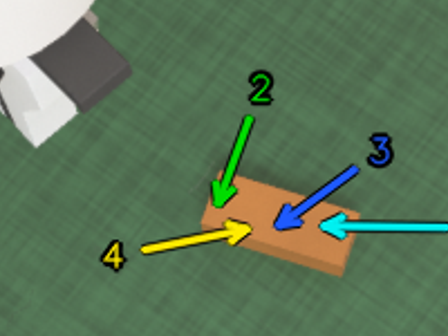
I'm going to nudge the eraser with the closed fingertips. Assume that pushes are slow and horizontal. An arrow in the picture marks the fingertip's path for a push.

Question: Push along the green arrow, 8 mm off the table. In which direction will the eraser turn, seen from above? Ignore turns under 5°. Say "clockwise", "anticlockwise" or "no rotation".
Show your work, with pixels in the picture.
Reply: The push goes from [249, 118] to [218, 203].
In the picture, it goes mostly down.
The center of mass is at [280, 223].
The push's line passes left of the center of mass.
Pushing down, left of the center of mass, turns it counterclockwise.
Answer: anticlockwise
